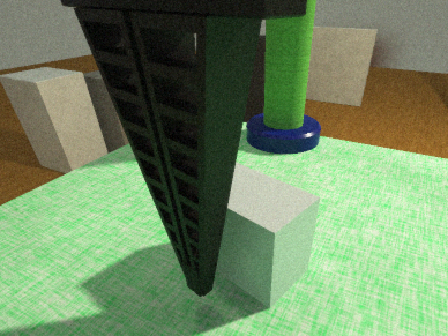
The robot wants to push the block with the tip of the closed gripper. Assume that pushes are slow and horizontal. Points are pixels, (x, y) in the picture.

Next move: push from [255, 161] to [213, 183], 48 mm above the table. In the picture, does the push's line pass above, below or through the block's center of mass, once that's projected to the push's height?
Above it

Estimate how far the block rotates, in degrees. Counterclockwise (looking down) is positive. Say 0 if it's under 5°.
26
